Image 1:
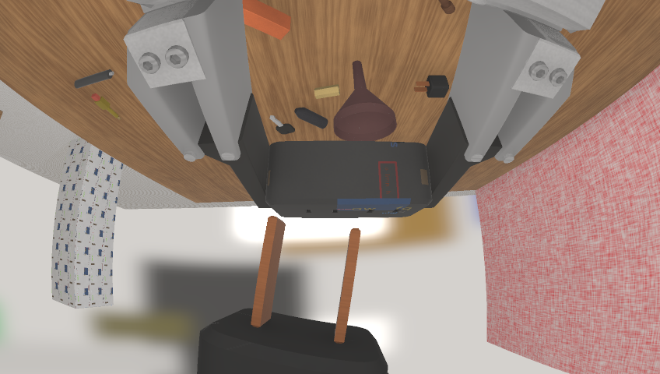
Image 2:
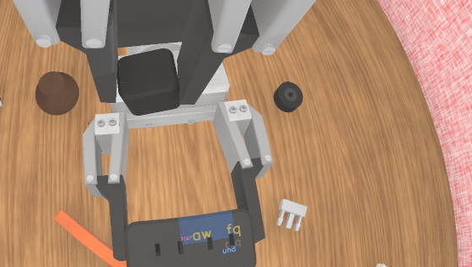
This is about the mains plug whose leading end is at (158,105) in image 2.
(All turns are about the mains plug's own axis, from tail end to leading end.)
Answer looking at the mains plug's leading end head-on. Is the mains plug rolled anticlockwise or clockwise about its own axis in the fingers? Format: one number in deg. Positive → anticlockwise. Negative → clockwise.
-8
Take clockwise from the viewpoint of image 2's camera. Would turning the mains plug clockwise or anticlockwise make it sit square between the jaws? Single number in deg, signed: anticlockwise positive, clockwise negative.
-8
